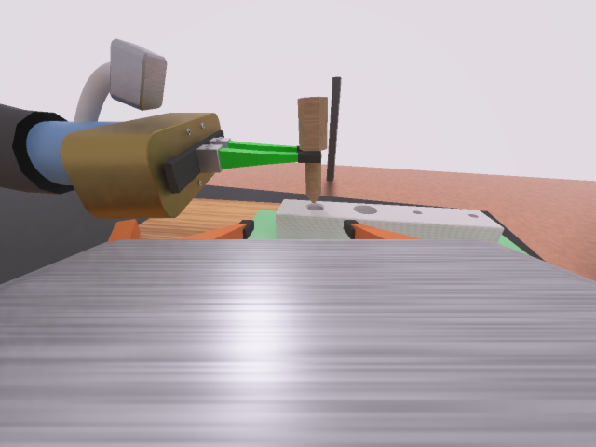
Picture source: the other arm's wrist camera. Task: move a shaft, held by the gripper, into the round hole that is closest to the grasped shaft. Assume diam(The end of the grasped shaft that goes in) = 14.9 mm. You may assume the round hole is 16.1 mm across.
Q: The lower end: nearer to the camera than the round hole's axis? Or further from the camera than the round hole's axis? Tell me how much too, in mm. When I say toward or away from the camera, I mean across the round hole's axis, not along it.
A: Unclear from this view: probably between 3.0 mm nearer and 8.0 mm further. I'd look again from closer, or from another side.
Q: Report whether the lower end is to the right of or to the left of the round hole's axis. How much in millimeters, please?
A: Left, 2.1 mm
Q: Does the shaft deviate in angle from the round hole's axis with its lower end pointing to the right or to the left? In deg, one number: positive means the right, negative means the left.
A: 3
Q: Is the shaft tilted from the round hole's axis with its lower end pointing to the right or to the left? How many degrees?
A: Right, 3°
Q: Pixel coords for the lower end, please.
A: (313, 202)
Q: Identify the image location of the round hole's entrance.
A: (315, 206)
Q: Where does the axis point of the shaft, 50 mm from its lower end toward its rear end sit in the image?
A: (313, 150)
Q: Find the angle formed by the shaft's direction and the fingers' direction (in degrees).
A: 88°
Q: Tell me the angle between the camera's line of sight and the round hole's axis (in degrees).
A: 68°
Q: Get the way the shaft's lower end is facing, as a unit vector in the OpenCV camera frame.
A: [0.04, 0.90, 0.43]
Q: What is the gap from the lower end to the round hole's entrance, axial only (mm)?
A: 3.9 mm
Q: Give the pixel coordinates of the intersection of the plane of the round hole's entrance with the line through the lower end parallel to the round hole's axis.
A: (313, 206)
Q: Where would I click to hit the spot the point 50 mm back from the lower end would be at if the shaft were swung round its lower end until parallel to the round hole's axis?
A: (315, 150)
